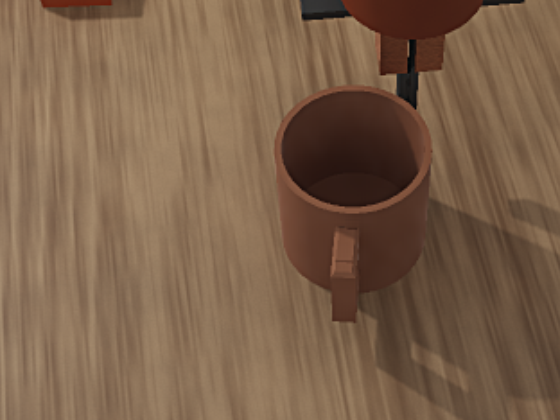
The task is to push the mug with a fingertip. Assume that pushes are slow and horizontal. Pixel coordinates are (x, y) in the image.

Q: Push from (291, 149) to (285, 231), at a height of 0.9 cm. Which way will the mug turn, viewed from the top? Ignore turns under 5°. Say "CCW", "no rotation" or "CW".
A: CCW
